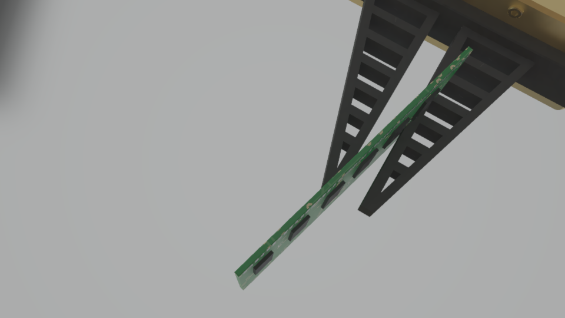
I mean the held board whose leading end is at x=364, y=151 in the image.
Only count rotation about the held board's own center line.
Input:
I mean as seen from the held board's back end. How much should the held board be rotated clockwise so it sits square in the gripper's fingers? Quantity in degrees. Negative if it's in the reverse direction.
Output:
15

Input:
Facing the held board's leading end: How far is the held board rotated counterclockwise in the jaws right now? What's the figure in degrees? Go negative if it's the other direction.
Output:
-15

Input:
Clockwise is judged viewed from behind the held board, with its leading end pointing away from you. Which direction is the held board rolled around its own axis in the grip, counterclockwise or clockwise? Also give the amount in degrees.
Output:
counterclockwise, 15°

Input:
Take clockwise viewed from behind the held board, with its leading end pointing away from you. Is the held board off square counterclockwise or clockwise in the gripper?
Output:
counterclockwise
